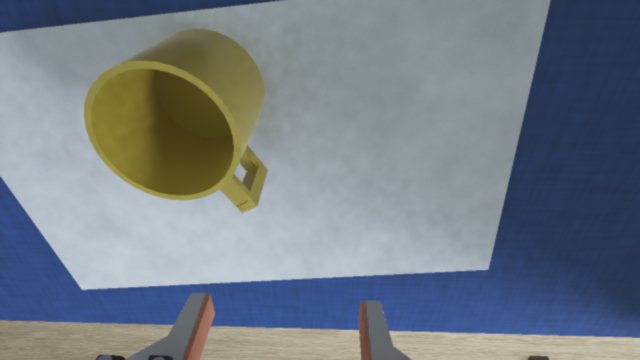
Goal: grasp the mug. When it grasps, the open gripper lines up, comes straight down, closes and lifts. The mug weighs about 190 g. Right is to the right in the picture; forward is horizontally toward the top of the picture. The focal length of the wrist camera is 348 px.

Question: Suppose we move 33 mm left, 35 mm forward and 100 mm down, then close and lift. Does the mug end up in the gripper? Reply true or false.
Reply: true
